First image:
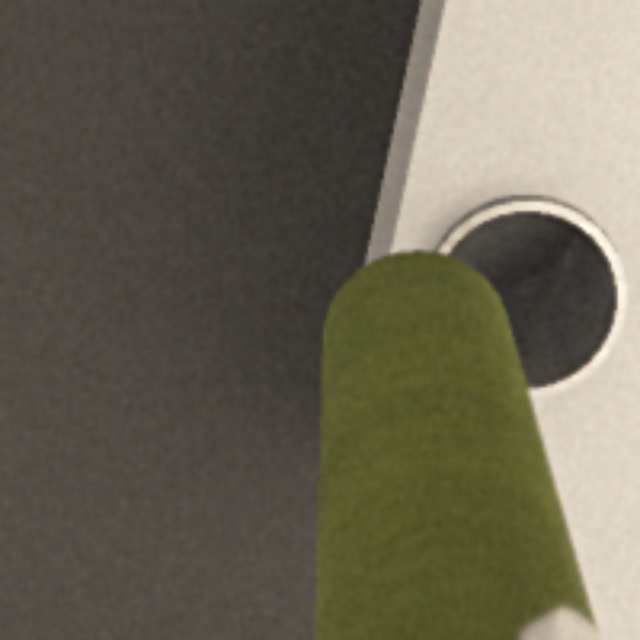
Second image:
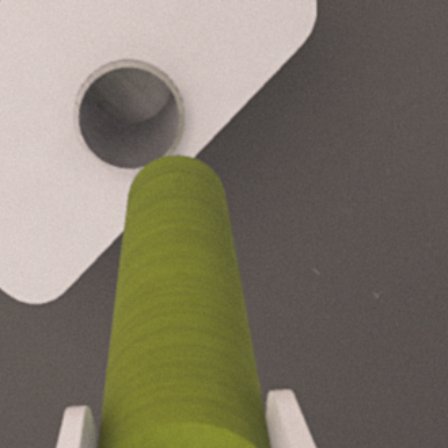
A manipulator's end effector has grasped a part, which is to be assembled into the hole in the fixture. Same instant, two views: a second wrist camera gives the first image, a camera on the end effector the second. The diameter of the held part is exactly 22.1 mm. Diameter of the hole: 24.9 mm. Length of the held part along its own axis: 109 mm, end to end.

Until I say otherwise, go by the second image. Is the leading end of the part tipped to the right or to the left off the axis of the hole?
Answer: right

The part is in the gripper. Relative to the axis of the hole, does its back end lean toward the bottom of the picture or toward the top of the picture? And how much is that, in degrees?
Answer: 0°

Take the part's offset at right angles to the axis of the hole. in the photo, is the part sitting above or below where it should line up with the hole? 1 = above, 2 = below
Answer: 2

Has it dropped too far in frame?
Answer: Yes
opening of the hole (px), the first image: (525,302)
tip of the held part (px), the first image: (416,342)
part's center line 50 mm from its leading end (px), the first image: (438,512)
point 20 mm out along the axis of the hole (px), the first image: (537,352)
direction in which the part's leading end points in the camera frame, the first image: [-0.06, -0.45, 0.89]
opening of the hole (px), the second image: (129,119)
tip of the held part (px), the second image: (176,203)
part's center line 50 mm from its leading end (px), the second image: (179,295)
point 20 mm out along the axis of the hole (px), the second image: (128,140)
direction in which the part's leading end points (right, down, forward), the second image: [0.00, -0.47, 0.88]
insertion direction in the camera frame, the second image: [-0.03, -0.47, 0.88]
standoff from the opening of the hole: 29.8 mm
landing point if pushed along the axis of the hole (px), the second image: (172,166)
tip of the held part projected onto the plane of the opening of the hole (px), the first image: (413,268)

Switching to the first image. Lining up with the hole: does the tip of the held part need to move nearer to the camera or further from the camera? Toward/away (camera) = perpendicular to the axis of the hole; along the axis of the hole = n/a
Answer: further

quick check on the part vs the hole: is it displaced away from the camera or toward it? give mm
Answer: toward the camera, 7.0 mm
